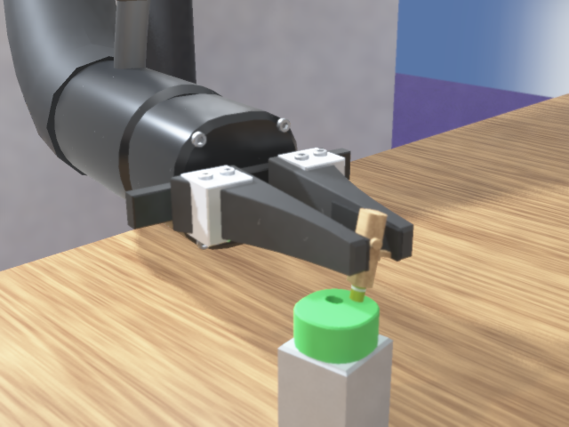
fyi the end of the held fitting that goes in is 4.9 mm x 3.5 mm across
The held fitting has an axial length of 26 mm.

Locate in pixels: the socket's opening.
[334, 299]
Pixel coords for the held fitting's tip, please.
[356, 299]
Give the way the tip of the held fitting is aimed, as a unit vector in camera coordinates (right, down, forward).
[-0.18, 0.97, 0.15]
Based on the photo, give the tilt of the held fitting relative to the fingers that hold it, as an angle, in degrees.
86
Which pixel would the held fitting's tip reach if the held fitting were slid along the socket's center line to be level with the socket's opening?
[356, 302]
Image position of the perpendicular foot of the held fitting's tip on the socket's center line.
[334, 297]
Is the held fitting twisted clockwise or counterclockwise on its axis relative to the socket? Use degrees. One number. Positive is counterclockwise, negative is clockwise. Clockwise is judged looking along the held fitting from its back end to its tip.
-33
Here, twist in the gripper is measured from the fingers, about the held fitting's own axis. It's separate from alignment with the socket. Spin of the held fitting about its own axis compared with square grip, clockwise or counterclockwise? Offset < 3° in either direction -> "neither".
Clockwise
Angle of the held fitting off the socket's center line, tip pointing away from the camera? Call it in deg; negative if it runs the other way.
-13
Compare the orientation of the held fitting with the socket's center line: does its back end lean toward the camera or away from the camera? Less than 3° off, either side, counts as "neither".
Away
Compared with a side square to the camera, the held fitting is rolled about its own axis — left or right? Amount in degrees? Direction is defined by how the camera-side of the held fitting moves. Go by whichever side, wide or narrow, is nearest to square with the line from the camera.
28° right
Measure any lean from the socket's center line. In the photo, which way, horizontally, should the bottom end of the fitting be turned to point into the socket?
Right
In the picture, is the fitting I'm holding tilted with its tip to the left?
Yes
